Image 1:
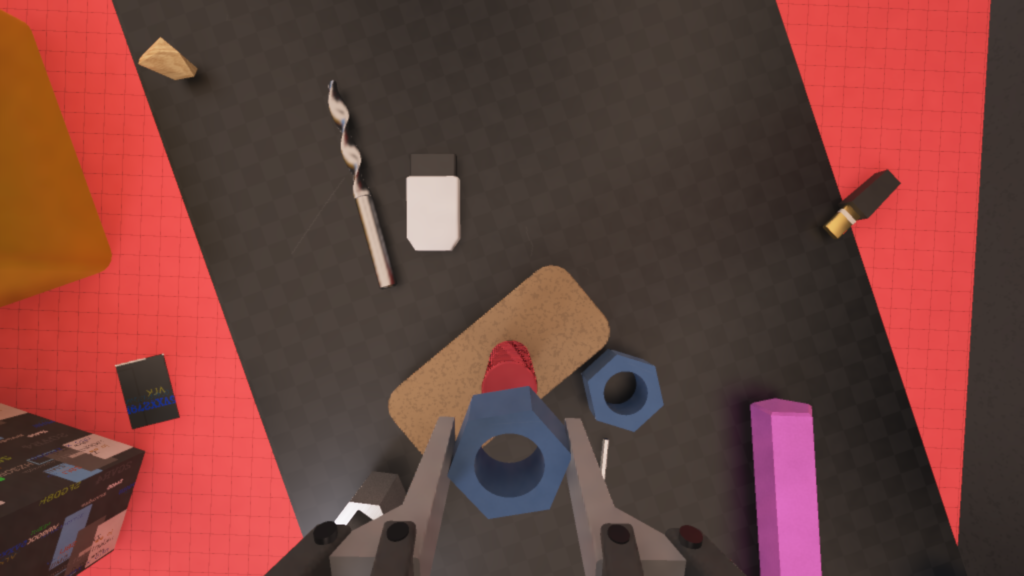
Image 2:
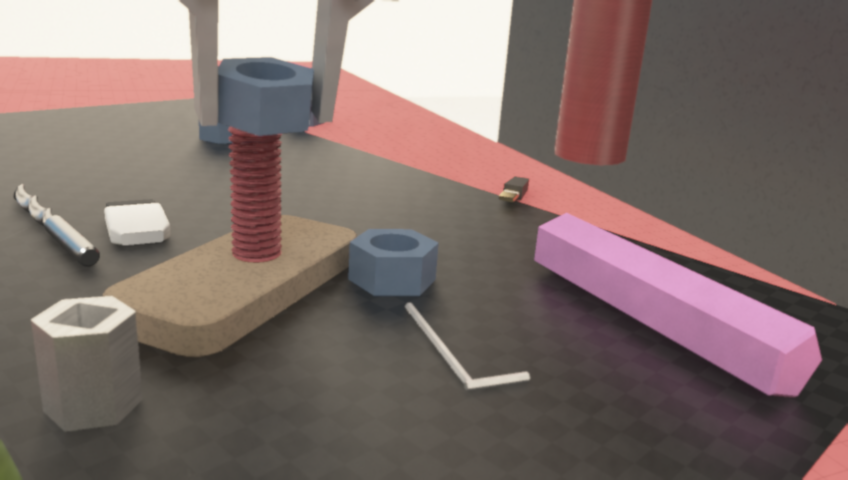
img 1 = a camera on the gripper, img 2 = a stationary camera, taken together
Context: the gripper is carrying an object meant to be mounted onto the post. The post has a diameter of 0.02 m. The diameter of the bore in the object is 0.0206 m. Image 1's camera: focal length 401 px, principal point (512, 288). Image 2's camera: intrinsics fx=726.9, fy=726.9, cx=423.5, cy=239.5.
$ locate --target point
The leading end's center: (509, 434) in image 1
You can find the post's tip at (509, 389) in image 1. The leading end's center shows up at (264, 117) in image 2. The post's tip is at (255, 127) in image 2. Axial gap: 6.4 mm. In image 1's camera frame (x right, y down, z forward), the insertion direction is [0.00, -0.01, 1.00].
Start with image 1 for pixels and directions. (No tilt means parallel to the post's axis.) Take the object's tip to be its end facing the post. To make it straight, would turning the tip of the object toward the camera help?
No

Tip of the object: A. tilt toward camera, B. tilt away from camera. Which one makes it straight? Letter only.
B

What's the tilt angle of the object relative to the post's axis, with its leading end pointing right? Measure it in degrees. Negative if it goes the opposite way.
0

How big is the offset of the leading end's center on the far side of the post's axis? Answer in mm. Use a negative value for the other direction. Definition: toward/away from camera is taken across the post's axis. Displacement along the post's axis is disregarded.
13

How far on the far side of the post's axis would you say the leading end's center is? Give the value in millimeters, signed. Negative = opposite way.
13
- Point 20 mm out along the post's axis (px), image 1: (509, 407)
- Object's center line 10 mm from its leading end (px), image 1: (509, 452)
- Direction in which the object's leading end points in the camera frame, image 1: [-0.01, -0.17, 0.98]
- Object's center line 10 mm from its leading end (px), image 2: (265, 90)
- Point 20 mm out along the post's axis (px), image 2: (254, 73)
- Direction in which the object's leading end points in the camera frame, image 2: [-0.14, 0.87, 0.48]
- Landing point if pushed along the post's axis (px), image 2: (264, 135)
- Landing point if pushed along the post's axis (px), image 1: (509, 427)

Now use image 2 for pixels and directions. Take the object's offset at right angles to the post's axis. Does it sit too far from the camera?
No.

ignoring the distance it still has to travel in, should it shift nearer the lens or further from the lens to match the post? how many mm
further from the lens, 13 mm

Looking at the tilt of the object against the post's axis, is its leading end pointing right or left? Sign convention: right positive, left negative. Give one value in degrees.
-3

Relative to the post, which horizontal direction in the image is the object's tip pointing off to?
Left
